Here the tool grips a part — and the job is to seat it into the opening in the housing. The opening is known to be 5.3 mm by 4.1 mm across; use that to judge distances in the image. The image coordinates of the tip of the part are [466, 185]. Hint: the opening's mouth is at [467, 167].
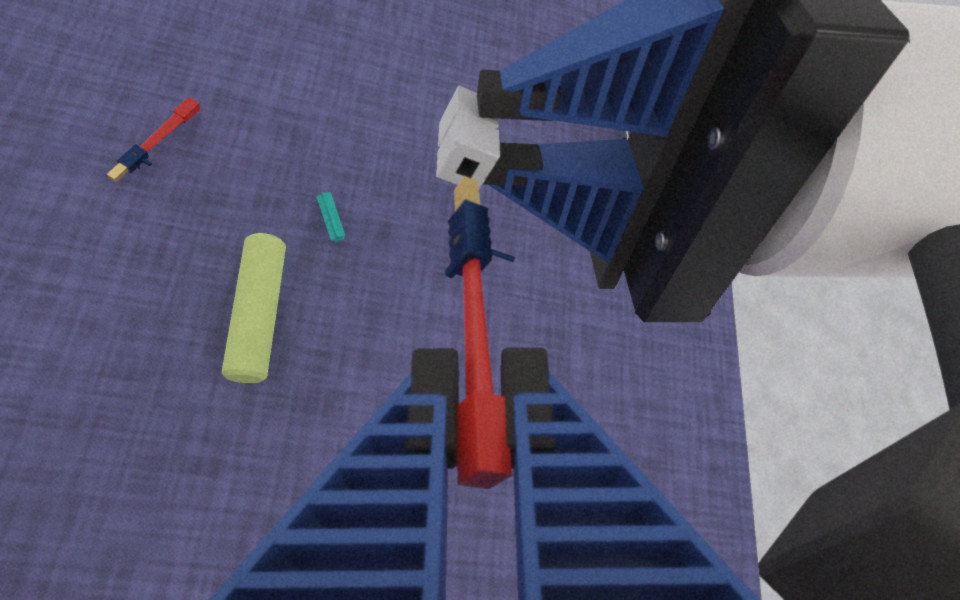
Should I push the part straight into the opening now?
No. Swing the part's back end 2.9 degrees left, pivoting on its tip. Roll it 4.7 degrees counterclockwise, as seen from its back end. Shift the part 3.5 mm farther from the camera. Then guide it straight in.
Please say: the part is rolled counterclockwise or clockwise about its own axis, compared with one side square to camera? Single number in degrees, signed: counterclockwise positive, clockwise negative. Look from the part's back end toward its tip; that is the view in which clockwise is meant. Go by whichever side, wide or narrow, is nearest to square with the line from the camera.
-32.4
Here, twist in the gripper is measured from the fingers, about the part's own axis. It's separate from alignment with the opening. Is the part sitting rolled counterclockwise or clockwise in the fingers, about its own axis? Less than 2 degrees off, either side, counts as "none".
clockwise
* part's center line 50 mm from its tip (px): [478, 386]
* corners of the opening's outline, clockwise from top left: [464, 156], [480, 162], [470, 178], [454, 172]
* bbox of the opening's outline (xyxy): [454, 156, 480, 178]
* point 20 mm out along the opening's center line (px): [467, 228]
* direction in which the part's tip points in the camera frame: [-0.06, -0.81, 0.59]
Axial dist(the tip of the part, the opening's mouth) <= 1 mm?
no
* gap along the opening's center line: 10.2 mm
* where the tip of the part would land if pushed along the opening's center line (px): [466, 155]
